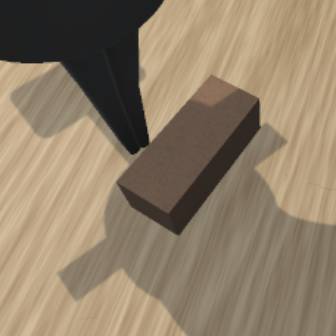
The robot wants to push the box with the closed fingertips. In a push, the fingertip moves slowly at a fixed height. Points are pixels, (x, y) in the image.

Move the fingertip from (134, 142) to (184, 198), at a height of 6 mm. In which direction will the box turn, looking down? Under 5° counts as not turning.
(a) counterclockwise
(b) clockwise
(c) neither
a
